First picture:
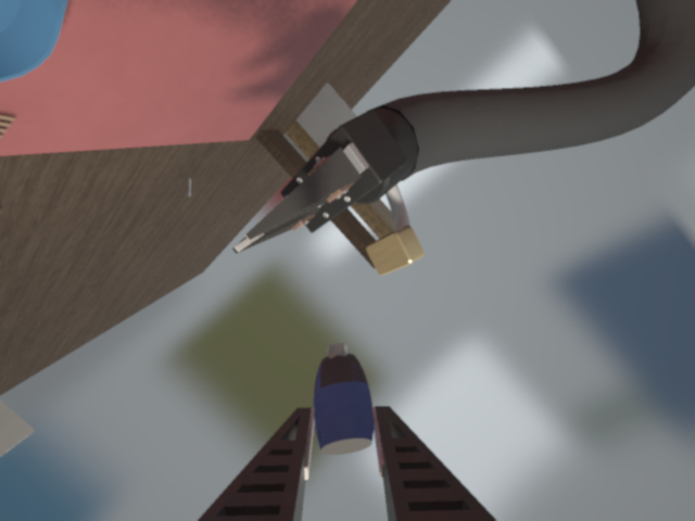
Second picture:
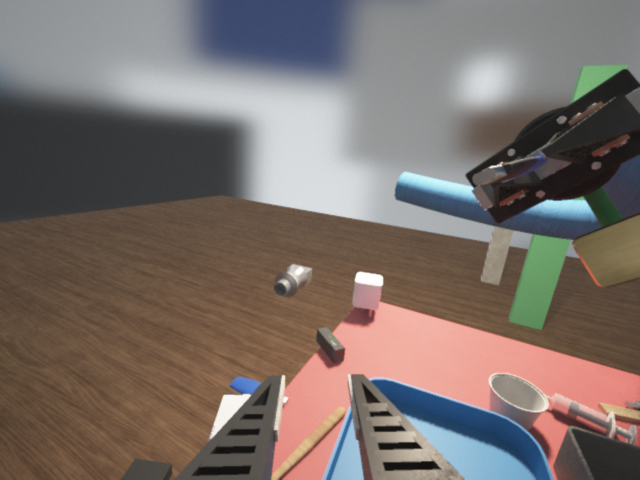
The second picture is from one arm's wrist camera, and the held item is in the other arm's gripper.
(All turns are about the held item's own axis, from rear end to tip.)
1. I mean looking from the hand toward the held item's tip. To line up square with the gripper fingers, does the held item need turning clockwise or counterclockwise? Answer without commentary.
clockwise

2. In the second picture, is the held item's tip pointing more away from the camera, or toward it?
toward

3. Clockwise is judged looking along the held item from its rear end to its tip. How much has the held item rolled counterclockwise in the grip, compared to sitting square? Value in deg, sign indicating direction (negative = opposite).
7
